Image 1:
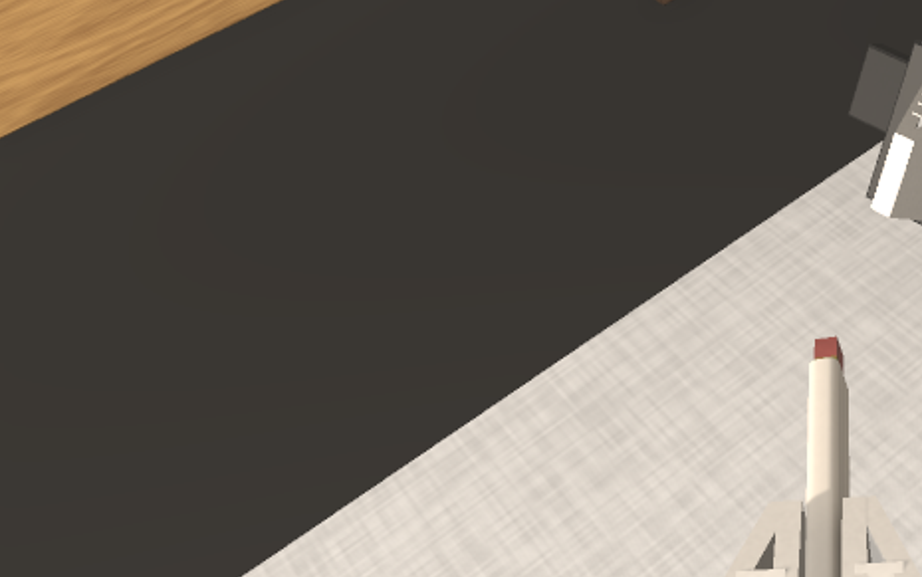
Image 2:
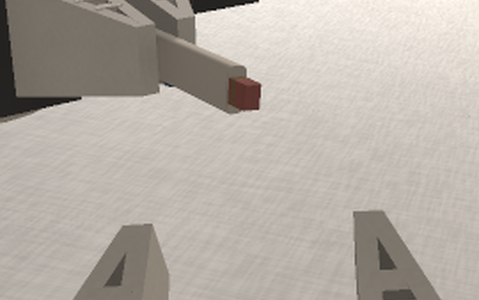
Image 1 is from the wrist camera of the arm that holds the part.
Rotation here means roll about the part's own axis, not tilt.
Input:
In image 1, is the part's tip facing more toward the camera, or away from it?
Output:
away

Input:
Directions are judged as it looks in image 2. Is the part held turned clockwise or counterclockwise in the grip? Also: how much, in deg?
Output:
7 degrees clockwise
